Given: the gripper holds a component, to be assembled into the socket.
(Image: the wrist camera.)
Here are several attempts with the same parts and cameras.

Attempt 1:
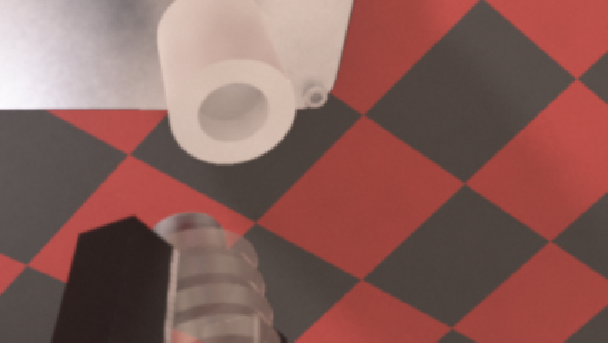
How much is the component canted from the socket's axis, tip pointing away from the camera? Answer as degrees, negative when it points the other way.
-6

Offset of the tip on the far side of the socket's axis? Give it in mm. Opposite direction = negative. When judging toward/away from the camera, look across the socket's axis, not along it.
4.7

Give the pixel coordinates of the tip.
[184, 238]

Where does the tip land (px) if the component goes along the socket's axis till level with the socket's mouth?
[170, 147]

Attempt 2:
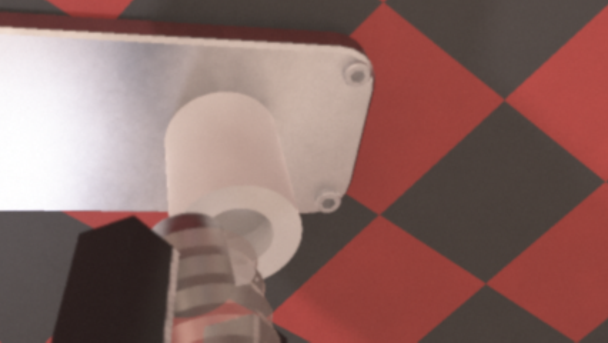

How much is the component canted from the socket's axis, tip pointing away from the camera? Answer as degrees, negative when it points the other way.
-8

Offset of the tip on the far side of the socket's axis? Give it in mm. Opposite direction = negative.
-11.2

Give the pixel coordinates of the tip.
[184, 238]

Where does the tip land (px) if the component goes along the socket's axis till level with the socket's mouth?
[181, 198]

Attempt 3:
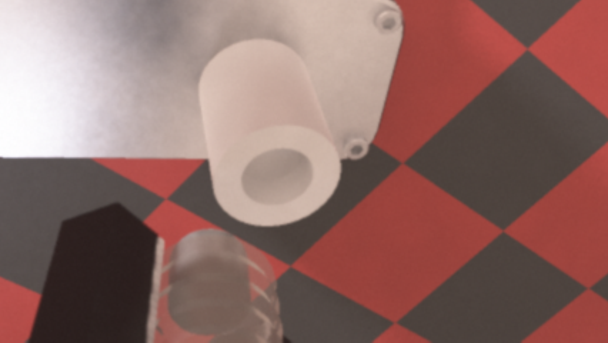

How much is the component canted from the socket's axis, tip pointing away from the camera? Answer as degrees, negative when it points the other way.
7

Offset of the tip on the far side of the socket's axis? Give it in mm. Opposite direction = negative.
0.8

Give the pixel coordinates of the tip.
[208, 259]

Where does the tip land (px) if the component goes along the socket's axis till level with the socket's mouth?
[200, 197]

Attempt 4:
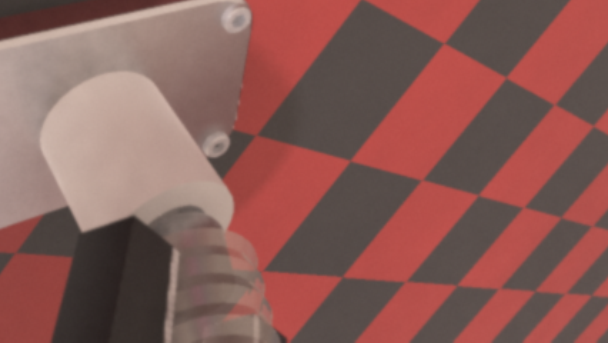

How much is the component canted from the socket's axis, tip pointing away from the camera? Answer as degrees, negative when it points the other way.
9

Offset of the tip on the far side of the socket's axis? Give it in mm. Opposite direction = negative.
-0.5

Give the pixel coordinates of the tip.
[184, 238]

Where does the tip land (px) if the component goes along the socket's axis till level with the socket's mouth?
[178, 229]

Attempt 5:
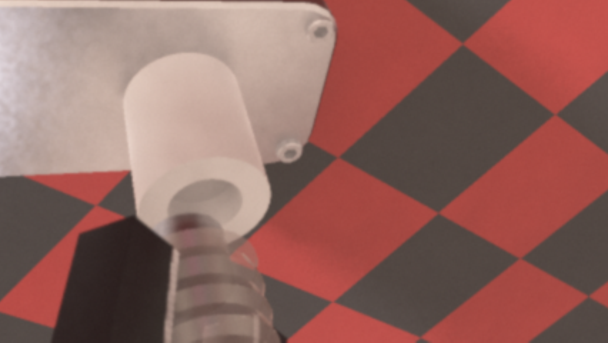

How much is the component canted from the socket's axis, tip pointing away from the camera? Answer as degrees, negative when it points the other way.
0

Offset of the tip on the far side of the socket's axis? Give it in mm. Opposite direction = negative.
-5.8

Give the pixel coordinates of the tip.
[184, 238]

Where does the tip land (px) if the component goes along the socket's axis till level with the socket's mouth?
[175, 191]
